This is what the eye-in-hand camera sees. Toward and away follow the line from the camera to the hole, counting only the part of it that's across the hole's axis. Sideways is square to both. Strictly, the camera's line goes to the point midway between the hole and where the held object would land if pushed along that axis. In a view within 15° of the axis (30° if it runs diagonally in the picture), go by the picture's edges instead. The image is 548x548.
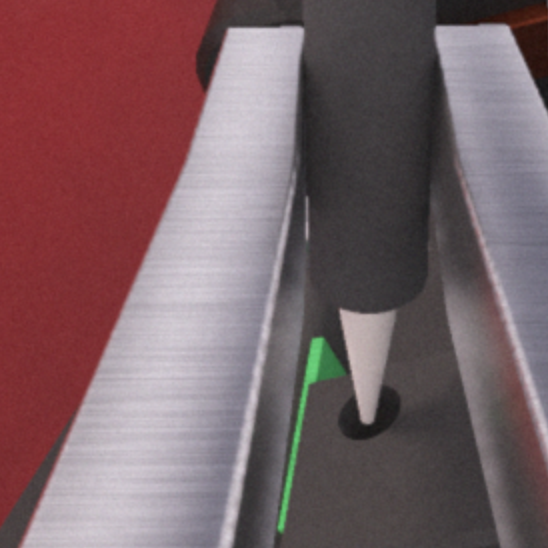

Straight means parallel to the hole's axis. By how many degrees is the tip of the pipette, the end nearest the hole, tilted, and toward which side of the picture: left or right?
20.6° to the left

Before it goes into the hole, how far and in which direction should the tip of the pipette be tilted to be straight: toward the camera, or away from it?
8.7° toward the camera

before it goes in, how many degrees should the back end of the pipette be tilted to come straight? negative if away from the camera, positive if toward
-8.7°

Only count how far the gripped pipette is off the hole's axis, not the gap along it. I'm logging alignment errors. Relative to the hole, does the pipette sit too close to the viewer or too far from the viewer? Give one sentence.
It sits too close to the viewer.

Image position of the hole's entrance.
[369, 412]

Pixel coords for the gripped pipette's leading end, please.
[367, 418]

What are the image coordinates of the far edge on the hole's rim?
[358, 391]

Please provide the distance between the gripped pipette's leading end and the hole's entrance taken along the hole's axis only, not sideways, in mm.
1.1

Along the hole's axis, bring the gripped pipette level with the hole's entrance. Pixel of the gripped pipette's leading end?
[370, 424]

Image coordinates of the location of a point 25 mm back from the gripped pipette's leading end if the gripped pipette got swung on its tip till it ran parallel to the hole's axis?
[293, 282]
